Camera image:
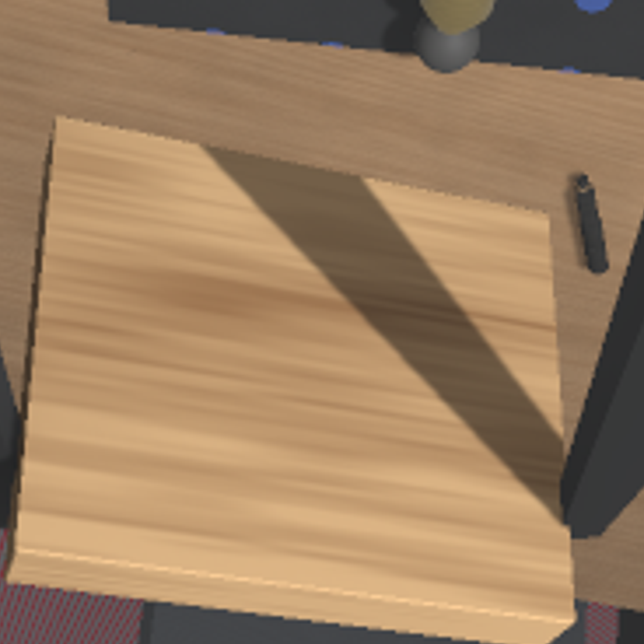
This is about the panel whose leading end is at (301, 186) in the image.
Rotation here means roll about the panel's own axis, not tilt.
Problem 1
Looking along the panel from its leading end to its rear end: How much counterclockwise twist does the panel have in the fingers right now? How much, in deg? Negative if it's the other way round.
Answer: 17

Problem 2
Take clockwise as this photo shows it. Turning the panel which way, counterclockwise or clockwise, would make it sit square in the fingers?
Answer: counterclockwise
